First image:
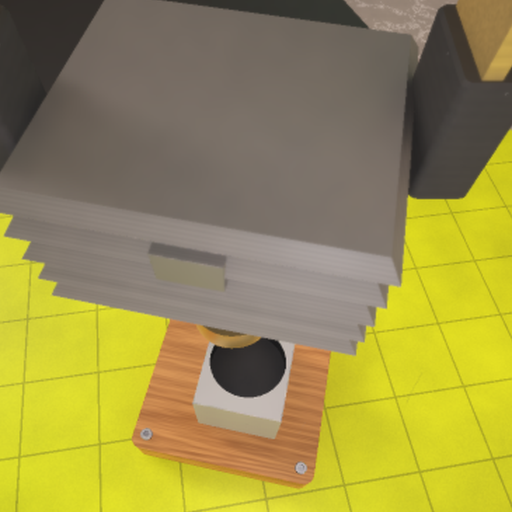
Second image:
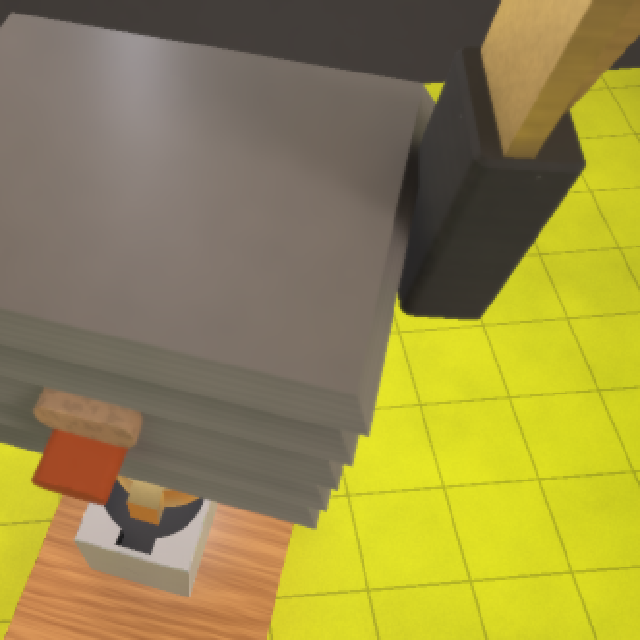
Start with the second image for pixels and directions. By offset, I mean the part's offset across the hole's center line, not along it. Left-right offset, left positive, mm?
-4.2 mm
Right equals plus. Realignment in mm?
-4.2 mm
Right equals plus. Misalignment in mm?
4.2 mm
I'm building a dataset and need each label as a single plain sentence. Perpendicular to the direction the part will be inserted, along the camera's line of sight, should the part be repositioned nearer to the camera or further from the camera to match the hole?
It should be repositioned further from the camera.
